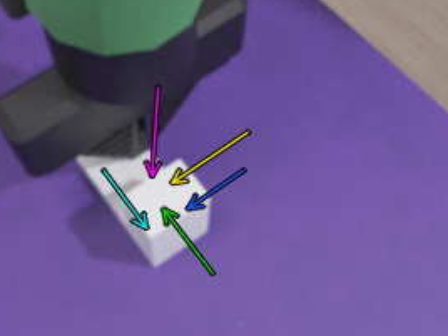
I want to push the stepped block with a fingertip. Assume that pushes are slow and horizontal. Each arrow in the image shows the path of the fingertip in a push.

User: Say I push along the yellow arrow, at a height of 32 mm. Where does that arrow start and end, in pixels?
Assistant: From (248, 132) to (172, 182)

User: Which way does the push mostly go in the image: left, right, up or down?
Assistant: left

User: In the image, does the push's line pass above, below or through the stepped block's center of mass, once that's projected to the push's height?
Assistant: Through it

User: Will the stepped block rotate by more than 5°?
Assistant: No.
